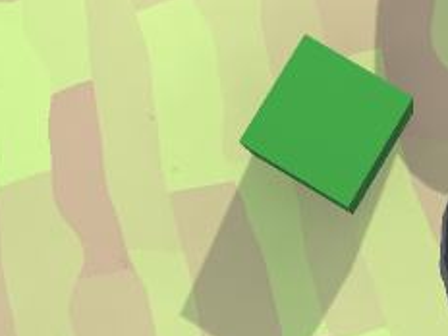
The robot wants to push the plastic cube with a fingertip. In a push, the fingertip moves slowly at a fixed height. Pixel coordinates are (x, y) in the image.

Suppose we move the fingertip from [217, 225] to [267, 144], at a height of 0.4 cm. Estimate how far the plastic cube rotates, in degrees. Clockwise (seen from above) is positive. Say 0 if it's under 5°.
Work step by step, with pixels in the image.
In the image, it goes mostly up.
The center of mass is at [329, 126]. Projected to the push's height, it's at [332, 131].
The push's line passes left of the center of mass.
Pushing up, left of the center of mass, turns it clockwise.
Answer: 20
